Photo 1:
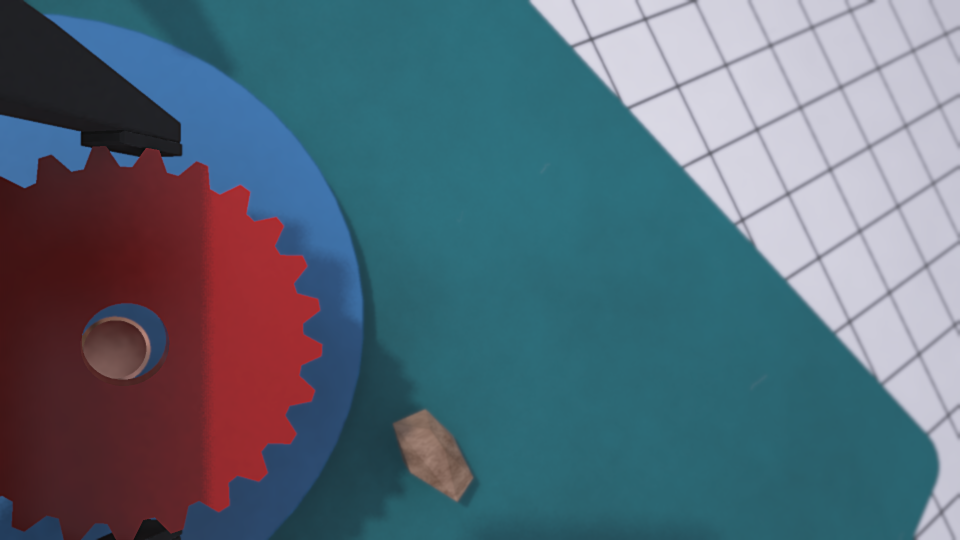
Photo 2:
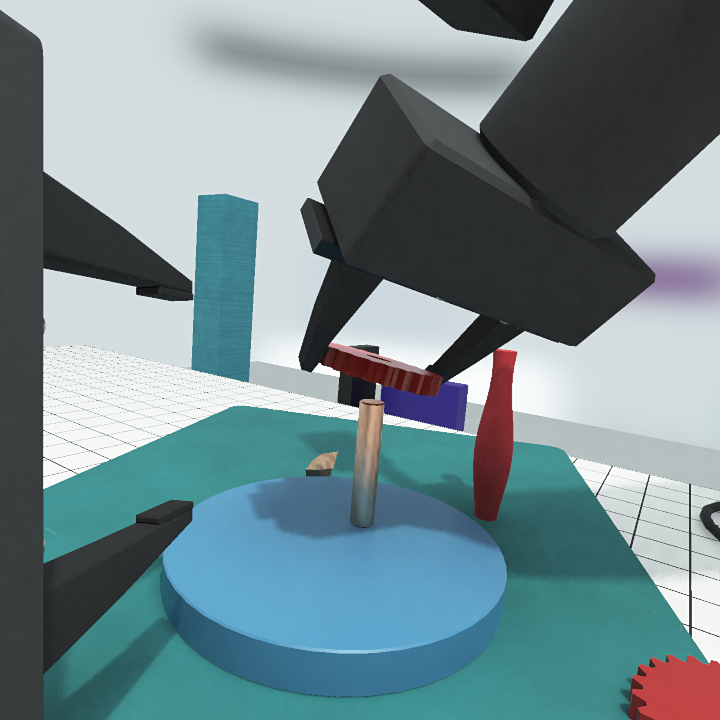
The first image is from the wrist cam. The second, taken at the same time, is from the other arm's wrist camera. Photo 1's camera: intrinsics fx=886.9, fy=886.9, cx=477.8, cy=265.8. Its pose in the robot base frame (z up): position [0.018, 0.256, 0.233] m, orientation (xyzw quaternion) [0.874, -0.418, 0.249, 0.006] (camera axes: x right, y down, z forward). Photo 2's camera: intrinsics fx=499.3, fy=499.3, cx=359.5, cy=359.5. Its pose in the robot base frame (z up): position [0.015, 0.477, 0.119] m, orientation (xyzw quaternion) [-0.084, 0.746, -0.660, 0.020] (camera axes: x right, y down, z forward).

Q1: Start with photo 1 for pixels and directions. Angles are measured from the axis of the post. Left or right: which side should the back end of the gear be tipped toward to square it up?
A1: Right
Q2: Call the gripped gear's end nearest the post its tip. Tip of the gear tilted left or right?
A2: Right
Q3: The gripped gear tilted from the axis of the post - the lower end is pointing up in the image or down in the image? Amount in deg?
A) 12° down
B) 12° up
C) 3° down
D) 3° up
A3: B
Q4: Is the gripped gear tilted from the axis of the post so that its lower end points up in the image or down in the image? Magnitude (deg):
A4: Up, 12°
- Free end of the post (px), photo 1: (115, 349)
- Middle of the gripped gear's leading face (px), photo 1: (124, 340)
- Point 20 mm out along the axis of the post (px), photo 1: (126, 333)
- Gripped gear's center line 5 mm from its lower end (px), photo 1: (125, 342)
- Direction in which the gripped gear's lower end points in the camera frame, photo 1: [-0.39, 0.00, 0.92]
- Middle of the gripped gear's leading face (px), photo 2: (373, 375)
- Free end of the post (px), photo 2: (372, 401)
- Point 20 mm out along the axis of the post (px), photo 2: (376, 357)
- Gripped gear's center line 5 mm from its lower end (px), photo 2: (376, 365)
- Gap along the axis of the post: 12 mm
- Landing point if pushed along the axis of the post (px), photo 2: (371, 401)
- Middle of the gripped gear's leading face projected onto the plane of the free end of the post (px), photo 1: (118, 348)
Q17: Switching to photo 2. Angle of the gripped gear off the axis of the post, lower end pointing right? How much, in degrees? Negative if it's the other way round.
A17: -12
